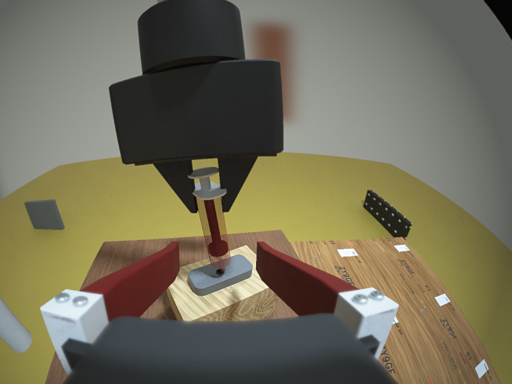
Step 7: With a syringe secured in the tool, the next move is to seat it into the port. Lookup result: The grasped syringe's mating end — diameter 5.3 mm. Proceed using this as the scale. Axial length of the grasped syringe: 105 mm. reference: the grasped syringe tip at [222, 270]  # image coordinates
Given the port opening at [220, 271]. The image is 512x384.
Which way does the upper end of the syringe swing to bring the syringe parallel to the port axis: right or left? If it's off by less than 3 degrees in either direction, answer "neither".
Right
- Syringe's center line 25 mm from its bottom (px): [218, 251]
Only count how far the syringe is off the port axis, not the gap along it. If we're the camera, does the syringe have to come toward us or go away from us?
away from us
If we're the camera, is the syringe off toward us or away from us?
toward us
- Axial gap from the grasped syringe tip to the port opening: 3.6 mm
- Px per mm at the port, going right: 1.0
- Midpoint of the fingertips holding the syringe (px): [210, 211]
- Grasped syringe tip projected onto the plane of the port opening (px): [222, 273]
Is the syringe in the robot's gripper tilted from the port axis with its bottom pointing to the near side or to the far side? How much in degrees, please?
1 degree to the near side
